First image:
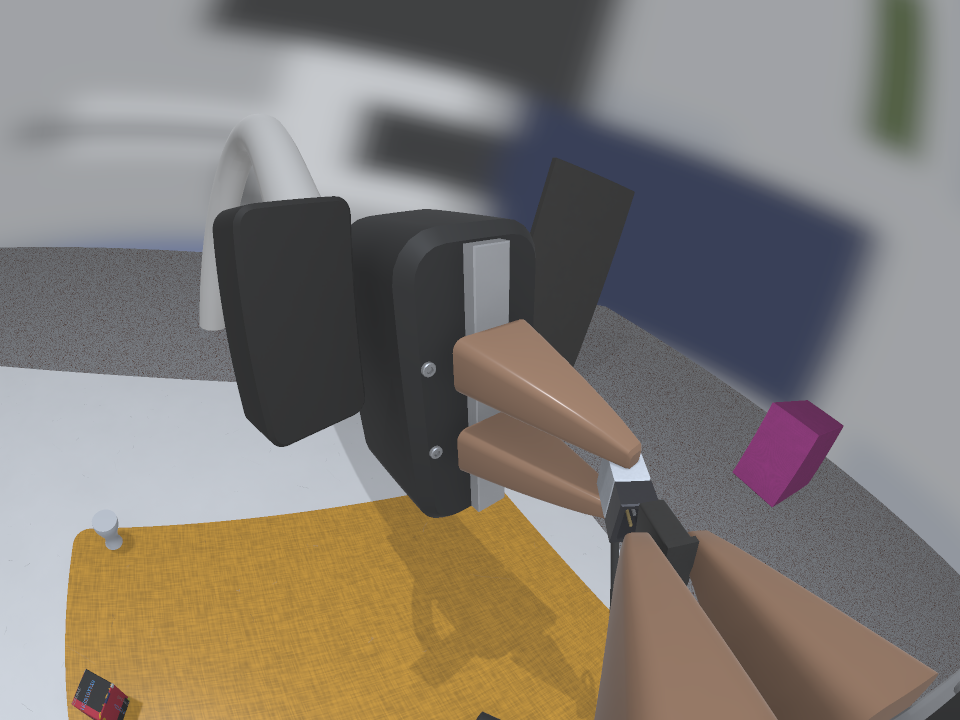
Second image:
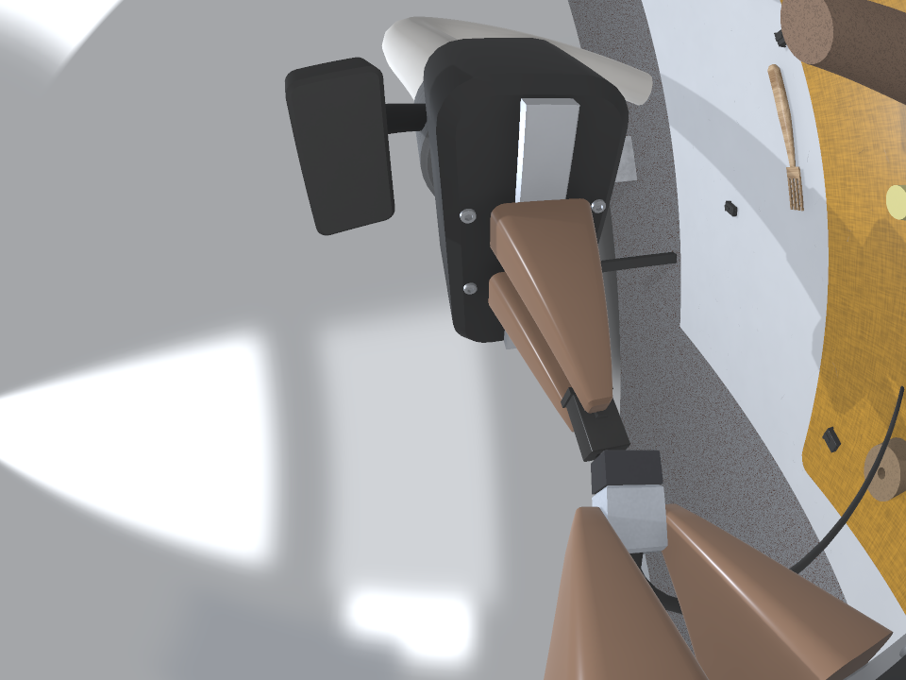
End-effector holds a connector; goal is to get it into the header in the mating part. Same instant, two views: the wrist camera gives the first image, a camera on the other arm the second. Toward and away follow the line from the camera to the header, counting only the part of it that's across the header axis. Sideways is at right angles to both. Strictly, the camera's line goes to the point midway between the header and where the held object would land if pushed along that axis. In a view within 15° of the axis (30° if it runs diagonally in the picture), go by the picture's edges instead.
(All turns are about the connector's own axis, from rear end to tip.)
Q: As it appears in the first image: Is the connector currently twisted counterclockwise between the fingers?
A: Yes
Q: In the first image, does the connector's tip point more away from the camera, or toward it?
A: Away
